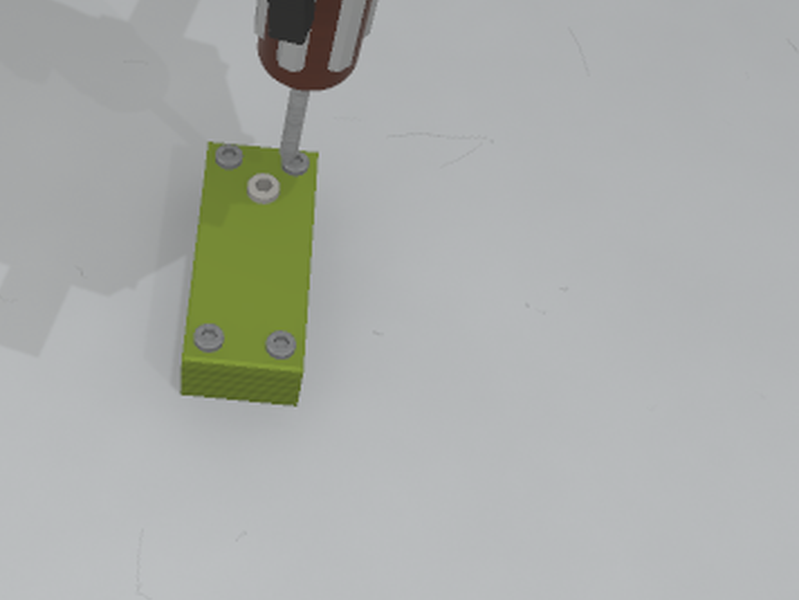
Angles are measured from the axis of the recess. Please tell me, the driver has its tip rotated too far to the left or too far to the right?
Too far to the left.
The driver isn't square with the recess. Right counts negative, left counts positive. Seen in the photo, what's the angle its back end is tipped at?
-2°
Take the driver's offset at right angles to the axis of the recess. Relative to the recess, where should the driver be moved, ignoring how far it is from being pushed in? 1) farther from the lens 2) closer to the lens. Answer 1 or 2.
2
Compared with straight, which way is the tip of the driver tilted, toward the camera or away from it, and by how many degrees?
Away from the camera, 8°
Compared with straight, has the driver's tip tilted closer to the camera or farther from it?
Farther from the camera.
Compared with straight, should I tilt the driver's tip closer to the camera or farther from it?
Closer to the camera.
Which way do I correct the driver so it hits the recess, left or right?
left
